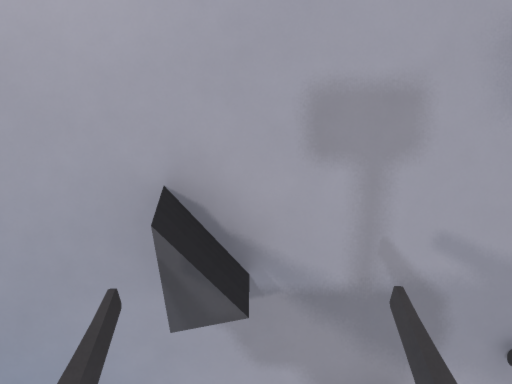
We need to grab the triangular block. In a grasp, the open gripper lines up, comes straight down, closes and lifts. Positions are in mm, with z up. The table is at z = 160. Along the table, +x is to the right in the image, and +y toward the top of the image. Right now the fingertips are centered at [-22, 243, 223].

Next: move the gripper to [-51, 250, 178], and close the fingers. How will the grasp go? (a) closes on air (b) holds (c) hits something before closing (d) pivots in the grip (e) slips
b

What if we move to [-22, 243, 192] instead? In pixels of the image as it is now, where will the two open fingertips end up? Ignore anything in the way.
[138, 240] and [371, 238]

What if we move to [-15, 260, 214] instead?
[136, 247] and [414, 244]

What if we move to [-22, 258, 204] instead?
[124, 231] and [385, 229]

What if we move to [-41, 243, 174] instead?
[108, 215] and [324, 213]
